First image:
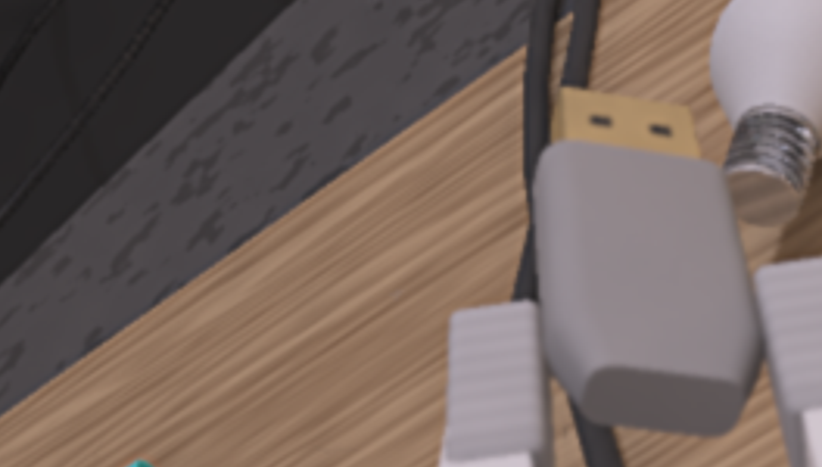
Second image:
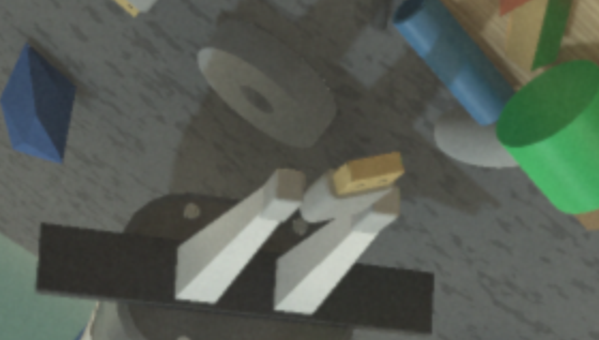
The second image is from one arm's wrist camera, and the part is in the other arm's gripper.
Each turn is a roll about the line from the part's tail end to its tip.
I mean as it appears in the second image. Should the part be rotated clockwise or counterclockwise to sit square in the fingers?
clockwise
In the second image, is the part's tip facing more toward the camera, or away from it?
toward
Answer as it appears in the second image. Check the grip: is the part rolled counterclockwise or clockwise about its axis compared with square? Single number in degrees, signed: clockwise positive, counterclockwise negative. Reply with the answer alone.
-19
